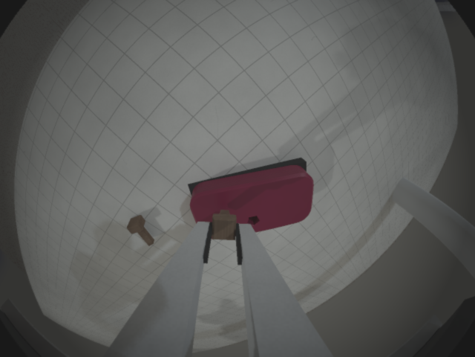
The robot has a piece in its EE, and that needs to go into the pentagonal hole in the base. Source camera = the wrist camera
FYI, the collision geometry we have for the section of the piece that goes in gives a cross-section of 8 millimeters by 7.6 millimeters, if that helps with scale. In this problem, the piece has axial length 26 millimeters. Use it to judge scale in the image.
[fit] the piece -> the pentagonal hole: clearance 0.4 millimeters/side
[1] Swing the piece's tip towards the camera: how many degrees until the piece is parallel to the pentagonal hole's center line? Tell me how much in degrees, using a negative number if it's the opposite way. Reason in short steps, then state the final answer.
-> If it were straight, the piece would be seen about 39° from end-on
It's seen about 16° from end-on
Its tail end leans 39 - 16 = 23° towards the camera, so its tip points away from the camera
So: 23

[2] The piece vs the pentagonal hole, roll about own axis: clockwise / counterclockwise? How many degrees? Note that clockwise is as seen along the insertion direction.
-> Hard to tell from this view: somewhere between 36° clockwise and 7° clockwise. I'd look again from closer, or from another side.

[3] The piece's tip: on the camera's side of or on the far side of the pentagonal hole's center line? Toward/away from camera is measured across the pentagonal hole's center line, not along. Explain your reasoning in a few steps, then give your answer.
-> Tip at (224, 215), pentagonal hole at (253, 220)
Gap along the axis ≈ 5.2 mm
Pushed straight in, it lands at (224, 210)
Its miss has a component of 15.6 px towards the camera
Scale that way ≈ 1.12 px/mm
Offset = 15.6 / 1.12 = 13.9 mm
So: camera's side

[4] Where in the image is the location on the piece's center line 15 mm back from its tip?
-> (224, 222)

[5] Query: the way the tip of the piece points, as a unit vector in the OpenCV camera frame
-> [-0.06, -0.07, 1.00]

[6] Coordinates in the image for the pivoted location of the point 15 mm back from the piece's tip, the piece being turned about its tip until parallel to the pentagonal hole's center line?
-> (225, 231)
